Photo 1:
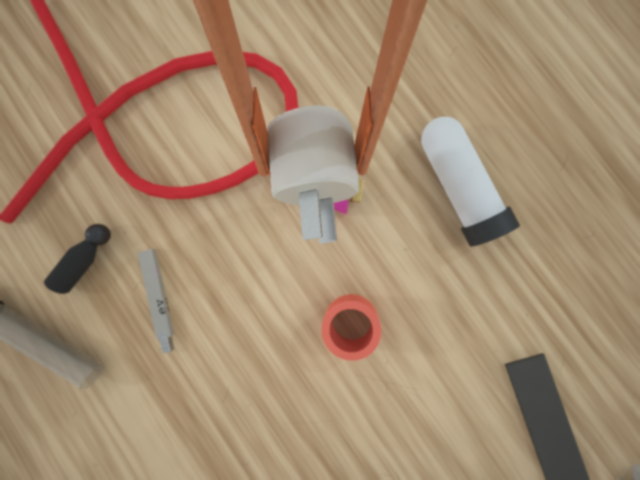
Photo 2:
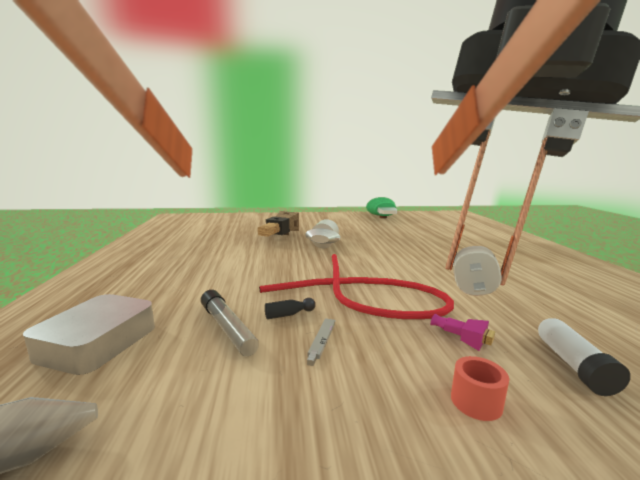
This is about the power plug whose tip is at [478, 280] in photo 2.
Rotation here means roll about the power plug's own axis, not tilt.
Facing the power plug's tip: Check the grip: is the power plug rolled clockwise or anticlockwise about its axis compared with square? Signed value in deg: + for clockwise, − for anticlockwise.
-25

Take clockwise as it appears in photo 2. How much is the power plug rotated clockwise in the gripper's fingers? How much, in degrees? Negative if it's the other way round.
-25

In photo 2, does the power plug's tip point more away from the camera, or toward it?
Toward

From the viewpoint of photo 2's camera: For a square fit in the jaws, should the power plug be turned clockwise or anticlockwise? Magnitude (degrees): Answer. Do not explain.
25° clockwise
